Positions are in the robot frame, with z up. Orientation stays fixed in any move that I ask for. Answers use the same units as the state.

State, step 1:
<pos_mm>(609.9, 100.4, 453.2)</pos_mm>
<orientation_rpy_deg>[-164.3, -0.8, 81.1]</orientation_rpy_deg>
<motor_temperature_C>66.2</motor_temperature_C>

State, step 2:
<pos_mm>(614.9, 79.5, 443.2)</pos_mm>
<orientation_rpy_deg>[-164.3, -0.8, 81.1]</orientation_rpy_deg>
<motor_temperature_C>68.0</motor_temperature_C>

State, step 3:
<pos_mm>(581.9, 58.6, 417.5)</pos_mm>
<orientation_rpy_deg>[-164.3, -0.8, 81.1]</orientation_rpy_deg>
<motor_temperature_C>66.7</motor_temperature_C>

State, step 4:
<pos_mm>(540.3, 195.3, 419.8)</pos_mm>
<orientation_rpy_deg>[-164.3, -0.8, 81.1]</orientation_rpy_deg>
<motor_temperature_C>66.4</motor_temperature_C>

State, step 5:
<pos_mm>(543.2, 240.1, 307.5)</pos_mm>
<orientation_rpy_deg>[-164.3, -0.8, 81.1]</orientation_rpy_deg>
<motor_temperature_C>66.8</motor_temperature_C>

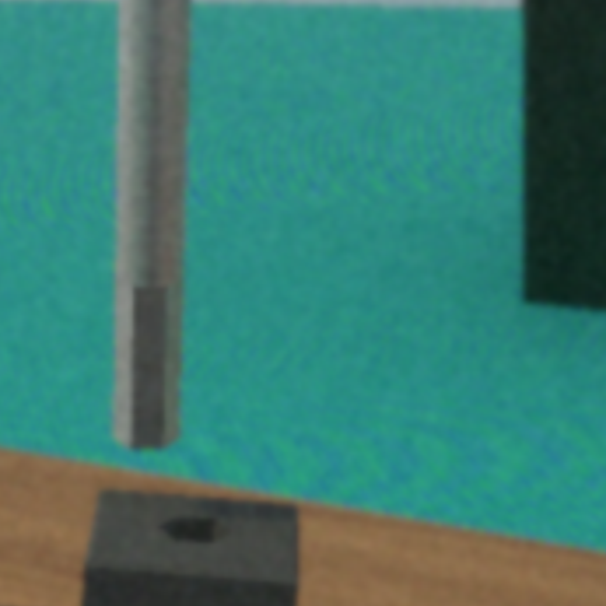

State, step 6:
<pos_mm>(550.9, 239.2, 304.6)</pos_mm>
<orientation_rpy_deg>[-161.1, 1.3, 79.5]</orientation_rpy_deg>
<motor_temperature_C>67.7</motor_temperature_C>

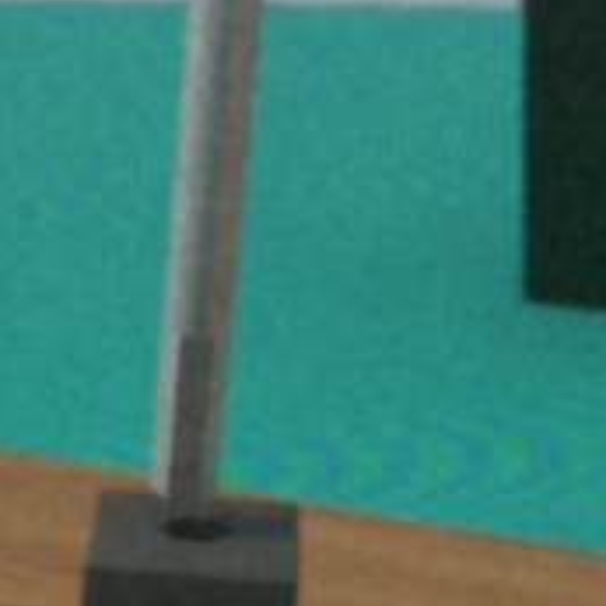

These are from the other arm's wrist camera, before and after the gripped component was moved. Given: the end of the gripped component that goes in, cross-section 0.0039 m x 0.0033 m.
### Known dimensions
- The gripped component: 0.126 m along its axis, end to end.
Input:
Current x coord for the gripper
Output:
550.9

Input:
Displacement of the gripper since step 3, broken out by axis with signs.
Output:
(-31.0, 180.6, -112.9)

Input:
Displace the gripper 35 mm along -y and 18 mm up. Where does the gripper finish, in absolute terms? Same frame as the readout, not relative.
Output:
(550.9, 204.2, 322.6)
